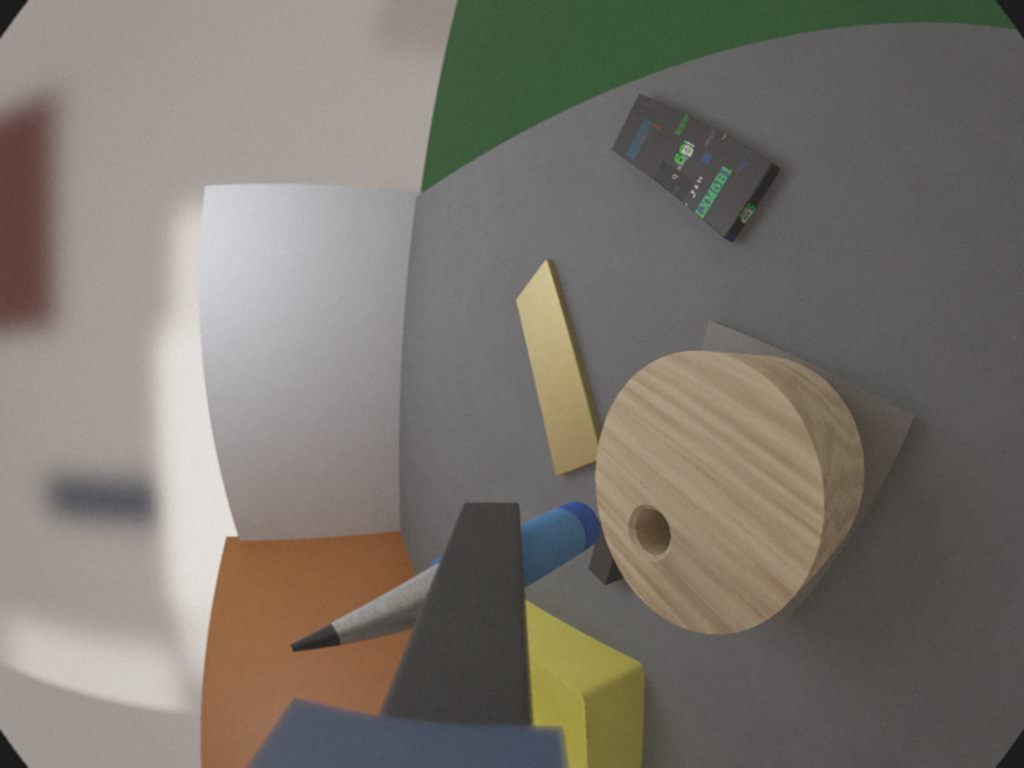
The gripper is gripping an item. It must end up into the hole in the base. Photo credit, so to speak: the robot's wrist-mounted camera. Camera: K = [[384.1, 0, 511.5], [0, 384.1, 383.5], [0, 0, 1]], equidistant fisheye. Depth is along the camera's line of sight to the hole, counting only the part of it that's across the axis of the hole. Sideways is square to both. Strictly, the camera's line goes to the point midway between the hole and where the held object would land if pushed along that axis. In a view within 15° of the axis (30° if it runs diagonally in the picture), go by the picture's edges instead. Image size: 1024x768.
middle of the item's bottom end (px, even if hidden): [580, 524]
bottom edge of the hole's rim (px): [655, 556]
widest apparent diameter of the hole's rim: 48 px
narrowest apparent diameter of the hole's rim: 34 px
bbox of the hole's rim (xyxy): [632, 509, 667, 556]
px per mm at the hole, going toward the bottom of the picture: 2.8
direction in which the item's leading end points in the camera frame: [0.69, -0.05, 0.72]
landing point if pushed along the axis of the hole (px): [626, 511]
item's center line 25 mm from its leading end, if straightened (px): [514, 539]

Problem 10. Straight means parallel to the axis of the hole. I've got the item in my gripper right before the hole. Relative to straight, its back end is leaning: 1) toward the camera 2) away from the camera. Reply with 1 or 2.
1

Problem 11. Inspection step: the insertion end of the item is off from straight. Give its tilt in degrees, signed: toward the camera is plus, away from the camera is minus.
-17°

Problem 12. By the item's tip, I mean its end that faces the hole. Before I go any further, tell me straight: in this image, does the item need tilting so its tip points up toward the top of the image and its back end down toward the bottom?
No

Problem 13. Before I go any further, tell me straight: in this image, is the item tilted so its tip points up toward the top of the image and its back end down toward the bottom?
Yes

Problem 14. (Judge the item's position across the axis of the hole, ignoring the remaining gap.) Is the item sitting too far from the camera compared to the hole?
Yes

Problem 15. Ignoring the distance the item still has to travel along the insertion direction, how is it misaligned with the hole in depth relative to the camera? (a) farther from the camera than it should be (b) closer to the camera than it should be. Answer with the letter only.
a
